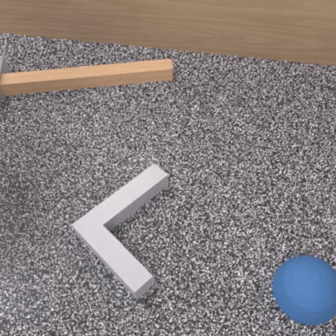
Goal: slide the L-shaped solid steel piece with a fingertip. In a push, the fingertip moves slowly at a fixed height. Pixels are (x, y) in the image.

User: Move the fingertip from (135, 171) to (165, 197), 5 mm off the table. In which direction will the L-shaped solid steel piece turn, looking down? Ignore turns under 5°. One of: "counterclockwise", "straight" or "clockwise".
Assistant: clockwise
